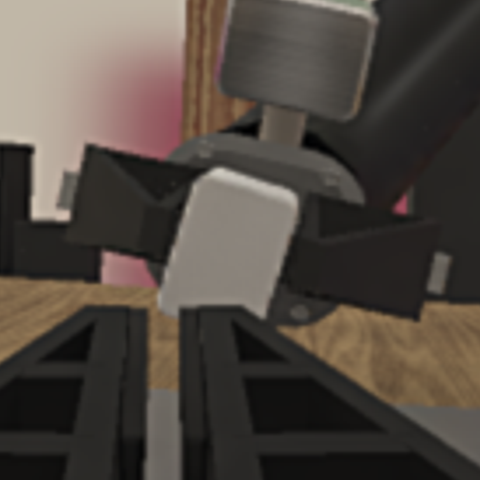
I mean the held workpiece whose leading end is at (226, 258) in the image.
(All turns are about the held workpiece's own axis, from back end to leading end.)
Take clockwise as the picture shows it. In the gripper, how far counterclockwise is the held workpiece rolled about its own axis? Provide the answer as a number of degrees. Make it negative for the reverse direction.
-6
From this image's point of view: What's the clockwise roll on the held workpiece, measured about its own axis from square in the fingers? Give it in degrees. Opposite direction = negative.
6
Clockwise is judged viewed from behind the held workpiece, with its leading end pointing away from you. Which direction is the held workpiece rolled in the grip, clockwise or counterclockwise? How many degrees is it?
counterclockwise, 6 degrees
